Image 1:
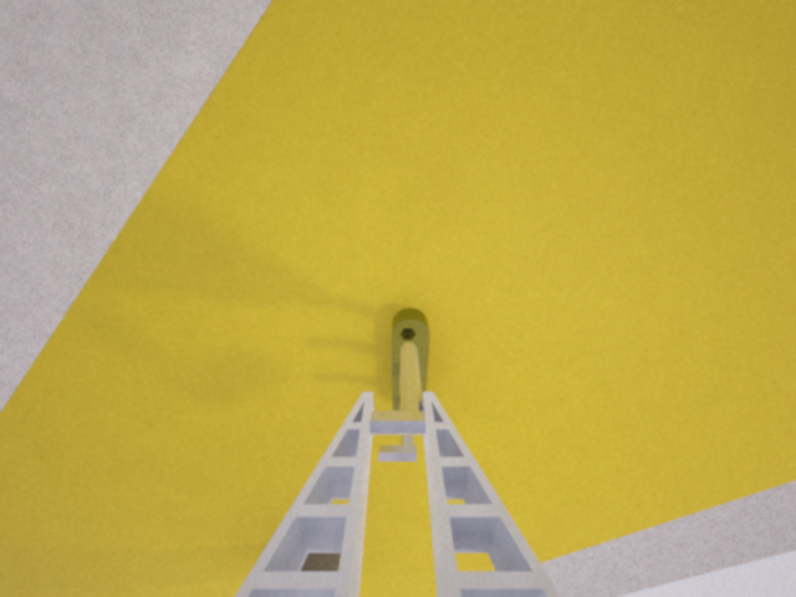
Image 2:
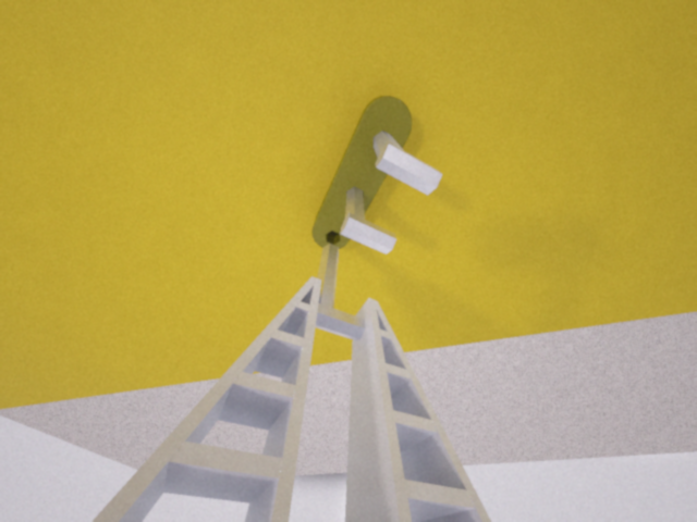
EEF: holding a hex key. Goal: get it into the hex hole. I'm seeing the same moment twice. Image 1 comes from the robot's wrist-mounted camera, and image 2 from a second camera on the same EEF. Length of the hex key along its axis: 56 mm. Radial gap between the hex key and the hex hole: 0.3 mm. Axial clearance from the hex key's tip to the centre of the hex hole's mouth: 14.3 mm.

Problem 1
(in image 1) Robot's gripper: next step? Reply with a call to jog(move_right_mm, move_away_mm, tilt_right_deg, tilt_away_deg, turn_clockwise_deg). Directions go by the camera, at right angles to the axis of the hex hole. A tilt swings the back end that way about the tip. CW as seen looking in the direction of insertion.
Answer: jog(0.0, 0.2, 0, 0, 0)
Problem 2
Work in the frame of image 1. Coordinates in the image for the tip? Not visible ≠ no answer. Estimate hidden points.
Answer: (408, 347)
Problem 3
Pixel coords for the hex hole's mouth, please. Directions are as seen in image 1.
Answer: (407, 334)
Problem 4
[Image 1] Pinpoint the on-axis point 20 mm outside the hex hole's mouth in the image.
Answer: (409, 354)
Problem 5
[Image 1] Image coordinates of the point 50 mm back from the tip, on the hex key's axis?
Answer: (412, 420)
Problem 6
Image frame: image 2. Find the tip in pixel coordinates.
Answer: (331, 250)
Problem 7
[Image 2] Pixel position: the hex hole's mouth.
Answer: (332, 237)
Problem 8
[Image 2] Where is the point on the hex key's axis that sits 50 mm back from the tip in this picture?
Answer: (321, 314)
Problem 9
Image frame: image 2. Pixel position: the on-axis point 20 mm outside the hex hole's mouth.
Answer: (330, 255)
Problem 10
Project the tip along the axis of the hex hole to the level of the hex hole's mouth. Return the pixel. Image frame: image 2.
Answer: (332, 238)
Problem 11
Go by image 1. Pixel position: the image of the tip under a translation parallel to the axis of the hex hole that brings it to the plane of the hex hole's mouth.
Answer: (407, 334)
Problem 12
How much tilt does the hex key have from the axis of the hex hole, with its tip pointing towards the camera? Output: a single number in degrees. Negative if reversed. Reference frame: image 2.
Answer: 0
